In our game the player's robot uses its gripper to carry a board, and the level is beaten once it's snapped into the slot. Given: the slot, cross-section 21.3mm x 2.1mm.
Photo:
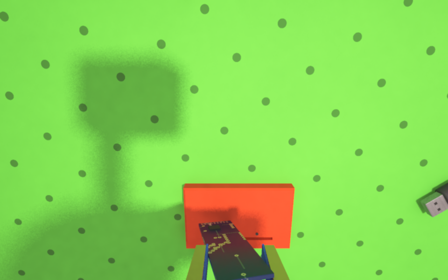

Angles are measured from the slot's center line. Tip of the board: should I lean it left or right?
Right.

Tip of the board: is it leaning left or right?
Left.

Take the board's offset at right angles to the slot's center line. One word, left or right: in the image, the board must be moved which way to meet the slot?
right

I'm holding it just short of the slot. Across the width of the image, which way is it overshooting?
To the left.

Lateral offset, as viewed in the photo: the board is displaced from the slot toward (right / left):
Left

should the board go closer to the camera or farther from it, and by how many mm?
farther from the camera, 16 mm

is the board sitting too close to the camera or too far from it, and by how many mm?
too close to the camera, 16 mm

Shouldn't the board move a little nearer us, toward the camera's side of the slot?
No

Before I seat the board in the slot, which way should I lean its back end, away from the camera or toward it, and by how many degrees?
Away from the camera, by 17.1 degrees.
